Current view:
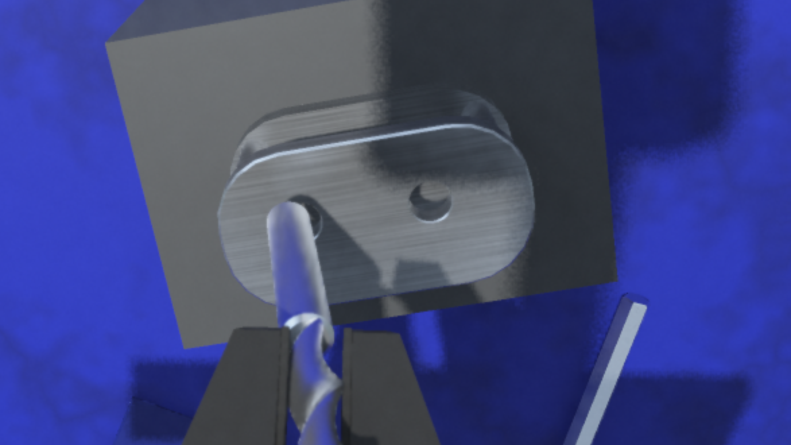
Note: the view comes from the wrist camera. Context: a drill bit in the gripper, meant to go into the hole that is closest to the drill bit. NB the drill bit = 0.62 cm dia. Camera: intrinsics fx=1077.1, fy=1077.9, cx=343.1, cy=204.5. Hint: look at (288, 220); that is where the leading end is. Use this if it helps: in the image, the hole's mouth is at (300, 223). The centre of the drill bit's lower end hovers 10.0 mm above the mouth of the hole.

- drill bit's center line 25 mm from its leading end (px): (300, 297)
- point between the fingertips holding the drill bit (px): (316, 339)
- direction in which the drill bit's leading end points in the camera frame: [-0.11, -0.36, 0.93]
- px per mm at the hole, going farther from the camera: 6.0
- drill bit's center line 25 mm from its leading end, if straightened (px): (278, 297)
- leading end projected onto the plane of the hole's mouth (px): (291, 195)
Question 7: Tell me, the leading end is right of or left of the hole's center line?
left
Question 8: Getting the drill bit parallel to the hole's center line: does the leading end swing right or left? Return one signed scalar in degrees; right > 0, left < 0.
6
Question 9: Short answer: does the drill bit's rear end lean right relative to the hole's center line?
yes
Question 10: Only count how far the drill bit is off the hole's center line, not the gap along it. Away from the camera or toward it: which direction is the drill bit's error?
Toward the camera.
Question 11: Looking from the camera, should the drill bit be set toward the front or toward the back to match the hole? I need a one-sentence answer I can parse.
It should be set toward the back.
